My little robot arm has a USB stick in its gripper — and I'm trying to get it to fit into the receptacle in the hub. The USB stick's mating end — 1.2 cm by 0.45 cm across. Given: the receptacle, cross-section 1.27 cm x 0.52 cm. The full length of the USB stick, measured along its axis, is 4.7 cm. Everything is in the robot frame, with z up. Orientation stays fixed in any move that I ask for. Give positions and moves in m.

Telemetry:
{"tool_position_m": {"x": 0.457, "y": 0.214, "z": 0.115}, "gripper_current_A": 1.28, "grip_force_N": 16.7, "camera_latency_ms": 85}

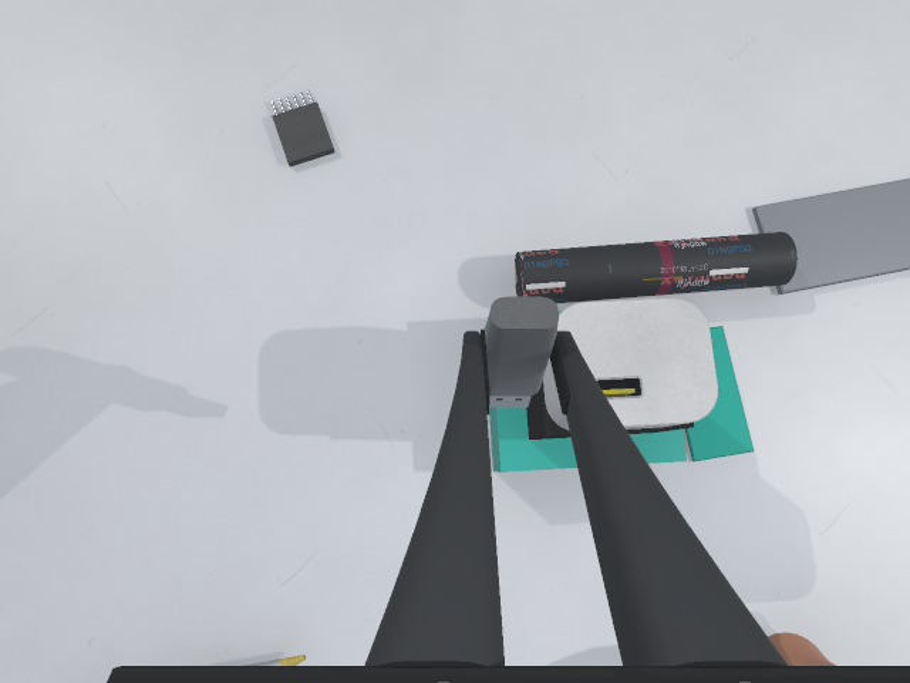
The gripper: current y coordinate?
0.214
